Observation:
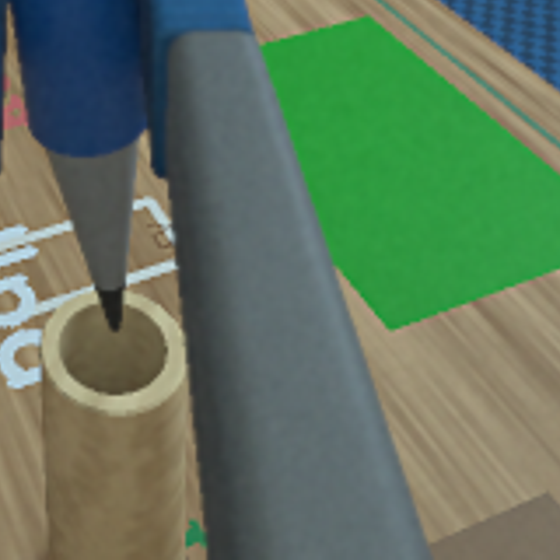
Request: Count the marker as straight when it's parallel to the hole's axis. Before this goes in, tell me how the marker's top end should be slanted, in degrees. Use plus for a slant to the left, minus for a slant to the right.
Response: -5°
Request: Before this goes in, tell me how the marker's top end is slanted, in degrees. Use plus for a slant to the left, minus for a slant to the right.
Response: +5°
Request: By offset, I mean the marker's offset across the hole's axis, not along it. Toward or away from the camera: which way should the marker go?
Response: Away from the camera
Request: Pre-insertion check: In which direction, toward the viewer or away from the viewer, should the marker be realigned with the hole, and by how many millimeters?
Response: Away from the viewer, 8.9 mm
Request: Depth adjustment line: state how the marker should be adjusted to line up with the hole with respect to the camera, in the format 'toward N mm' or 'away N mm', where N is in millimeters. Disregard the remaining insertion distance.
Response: away 8.9 mm
